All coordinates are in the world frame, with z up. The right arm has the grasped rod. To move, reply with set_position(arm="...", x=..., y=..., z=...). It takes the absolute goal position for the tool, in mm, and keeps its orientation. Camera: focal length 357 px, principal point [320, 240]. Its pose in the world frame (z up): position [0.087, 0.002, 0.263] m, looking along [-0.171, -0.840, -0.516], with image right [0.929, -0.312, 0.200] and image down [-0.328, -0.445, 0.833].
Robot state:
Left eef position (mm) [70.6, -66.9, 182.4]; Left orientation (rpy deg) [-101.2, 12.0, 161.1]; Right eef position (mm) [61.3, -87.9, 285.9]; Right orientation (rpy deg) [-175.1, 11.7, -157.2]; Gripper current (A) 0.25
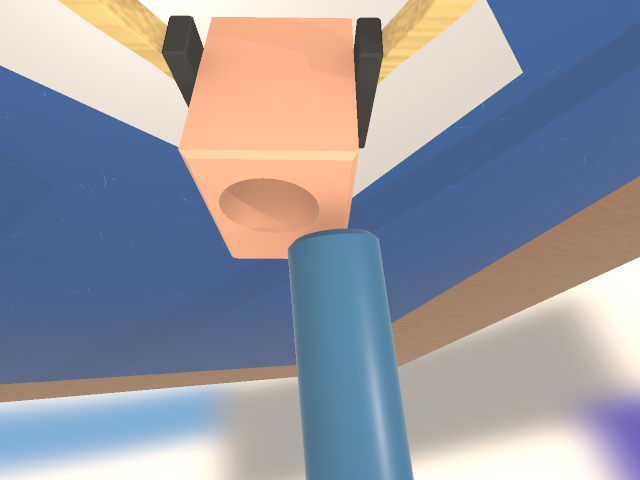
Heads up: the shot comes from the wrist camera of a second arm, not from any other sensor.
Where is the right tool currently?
[61.3, -87.9, 285.9]
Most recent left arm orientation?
[-101.2, 12.0, 161.1]
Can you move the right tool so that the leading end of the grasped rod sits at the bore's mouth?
set_position(arm="right", x=50.5, y=-77.6, z=278.4)
